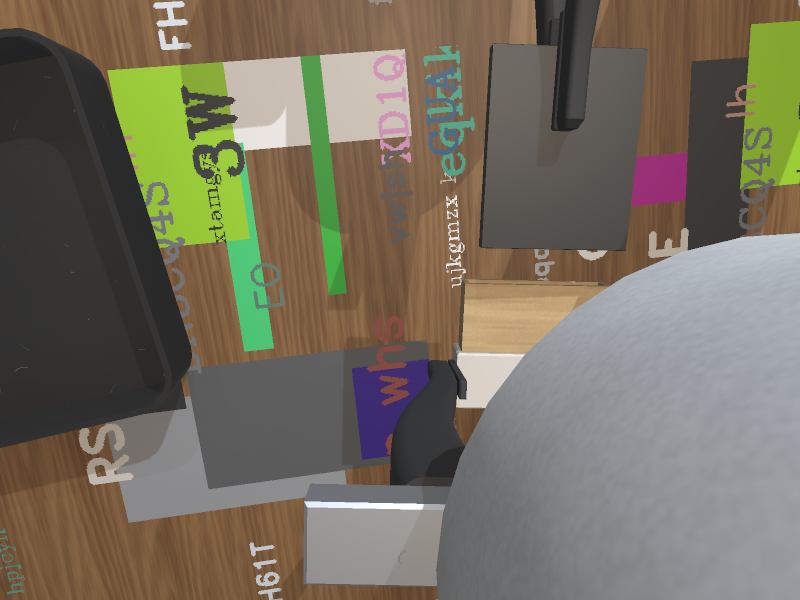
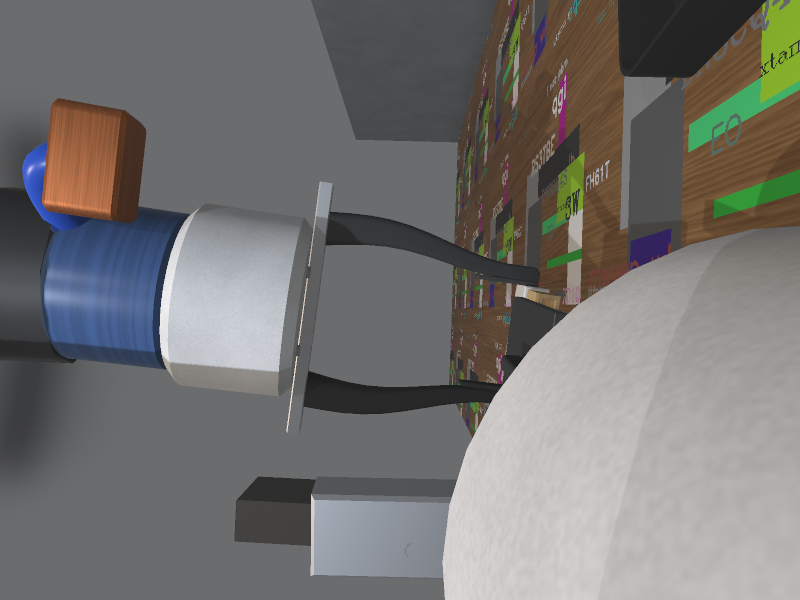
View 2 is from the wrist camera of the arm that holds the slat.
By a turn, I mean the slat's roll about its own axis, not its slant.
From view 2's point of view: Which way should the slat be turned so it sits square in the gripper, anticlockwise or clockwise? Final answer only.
Anticlockwise
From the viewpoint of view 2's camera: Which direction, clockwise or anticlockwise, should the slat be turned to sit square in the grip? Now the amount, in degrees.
Anticlockwise, 5°
